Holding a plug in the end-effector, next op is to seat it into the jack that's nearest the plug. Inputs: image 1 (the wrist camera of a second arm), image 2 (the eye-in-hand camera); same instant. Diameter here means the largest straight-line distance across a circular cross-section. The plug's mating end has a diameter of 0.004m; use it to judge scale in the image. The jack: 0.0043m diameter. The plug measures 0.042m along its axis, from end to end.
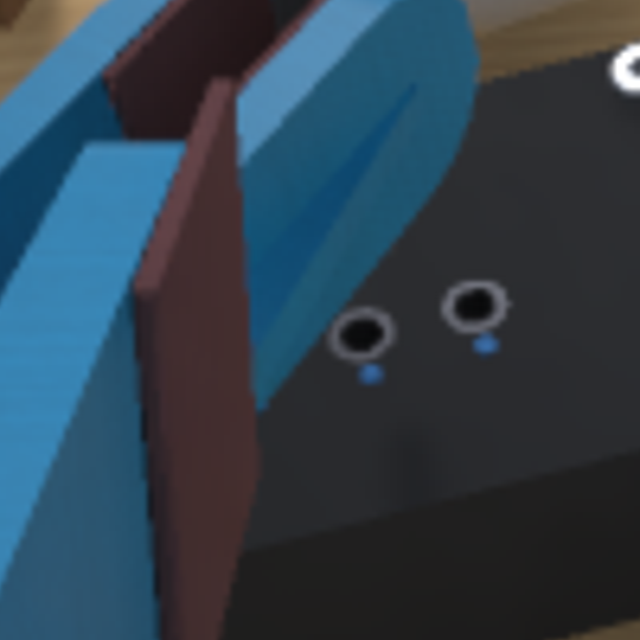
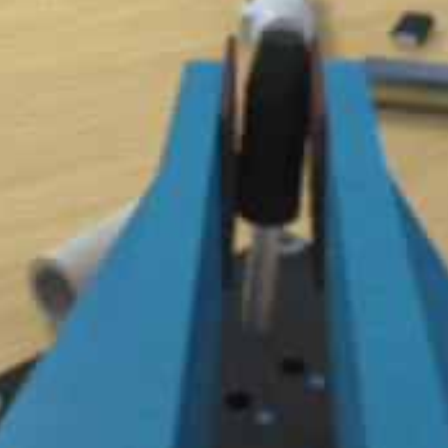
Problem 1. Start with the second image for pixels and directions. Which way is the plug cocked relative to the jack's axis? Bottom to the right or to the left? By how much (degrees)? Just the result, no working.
3° left
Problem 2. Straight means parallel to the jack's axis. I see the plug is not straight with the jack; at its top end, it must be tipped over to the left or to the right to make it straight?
It must be tipped to the left.
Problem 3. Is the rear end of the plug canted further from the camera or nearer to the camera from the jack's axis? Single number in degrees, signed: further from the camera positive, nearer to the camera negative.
0
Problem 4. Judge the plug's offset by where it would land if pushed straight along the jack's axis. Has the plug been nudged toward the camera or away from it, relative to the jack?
Away from it
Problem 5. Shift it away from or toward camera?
Toward
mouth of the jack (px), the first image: [361, 335]
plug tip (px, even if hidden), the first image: [376, 250]
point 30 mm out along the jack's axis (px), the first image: [304, 127]
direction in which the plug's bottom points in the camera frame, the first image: [0.06, 0.60, 0.80]
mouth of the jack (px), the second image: [238, 402]
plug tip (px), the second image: [256, 324]
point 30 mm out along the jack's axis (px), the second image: [244, 214]
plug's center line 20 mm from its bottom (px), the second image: [268, 197]
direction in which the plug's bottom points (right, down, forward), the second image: [-0.08, 0.91, 0.40]
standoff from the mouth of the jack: 11.2 mm
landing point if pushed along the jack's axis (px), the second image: [253, 390]
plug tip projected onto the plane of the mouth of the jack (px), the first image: [394, 324]
